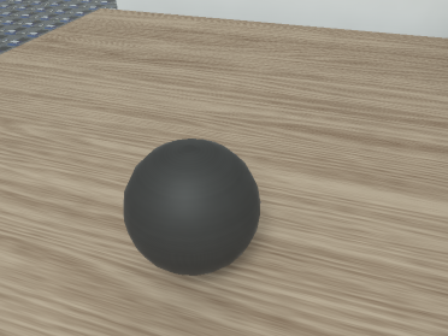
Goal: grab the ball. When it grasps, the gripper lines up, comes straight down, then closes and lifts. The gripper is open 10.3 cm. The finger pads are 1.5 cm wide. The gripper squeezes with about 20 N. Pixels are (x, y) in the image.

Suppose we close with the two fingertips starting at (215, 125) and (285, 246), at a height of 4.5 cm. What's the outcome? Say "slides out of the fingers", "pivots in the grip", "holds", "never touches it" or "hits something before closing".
slides out of the fingers
